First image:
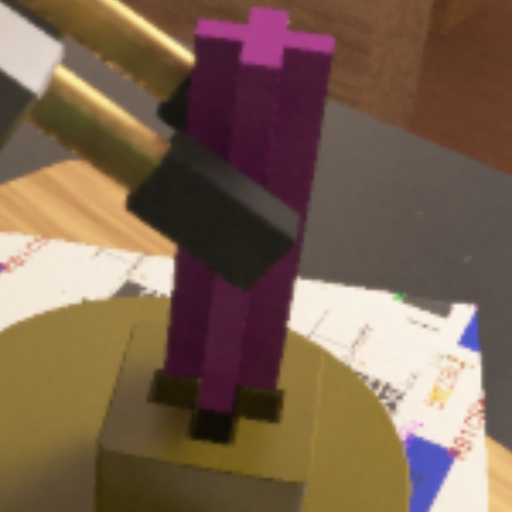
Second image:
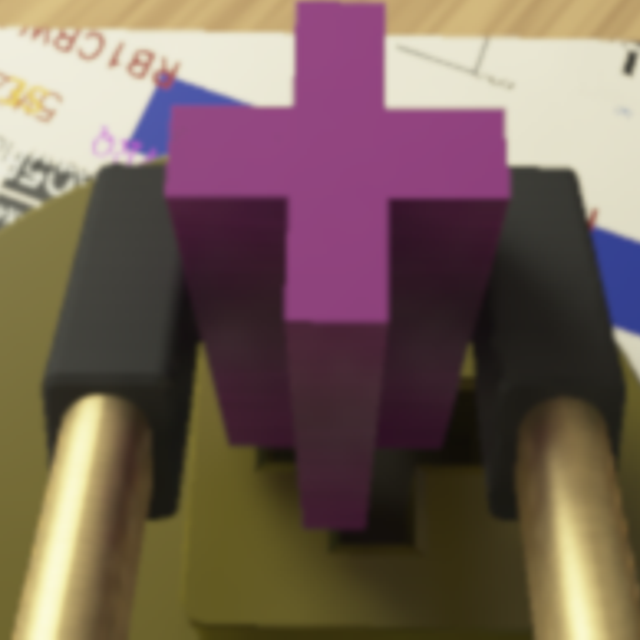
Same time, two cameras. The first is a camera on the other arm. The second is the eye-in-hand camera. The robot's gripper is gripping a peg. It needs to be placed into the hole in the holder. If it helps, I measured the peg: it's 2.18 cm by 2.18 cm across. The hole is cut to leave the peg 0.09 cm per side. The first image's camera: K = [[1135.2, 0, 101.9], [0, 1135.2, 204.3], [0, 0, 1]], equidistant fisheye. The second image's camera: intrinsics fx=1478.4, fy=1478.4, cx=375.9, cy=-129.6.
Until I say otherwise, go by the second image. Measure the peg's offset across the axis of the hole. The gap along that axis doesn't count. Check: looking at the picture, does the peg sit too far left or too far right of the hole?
Too far left
